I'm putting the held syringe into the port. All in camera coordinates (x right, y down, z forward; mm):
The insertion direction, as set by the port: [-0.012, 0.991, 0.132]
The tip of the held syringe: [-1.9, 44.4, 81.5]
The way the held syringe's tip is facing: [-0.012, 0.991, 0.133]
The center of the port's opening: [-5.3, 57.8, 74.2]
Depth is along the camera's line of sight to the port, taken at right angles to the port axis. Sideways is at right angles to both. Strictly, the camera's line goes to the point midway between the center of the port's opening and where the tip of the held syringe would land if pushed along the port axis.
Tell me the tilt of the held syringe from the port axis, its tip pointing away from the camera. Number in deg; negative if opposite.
0
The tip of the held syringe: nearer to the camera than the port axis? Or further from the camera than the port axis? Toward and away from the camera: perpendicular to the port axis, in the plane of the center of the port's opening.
Further
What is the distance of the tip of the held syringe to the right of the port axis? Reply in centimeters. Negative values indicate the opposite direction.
+0.4
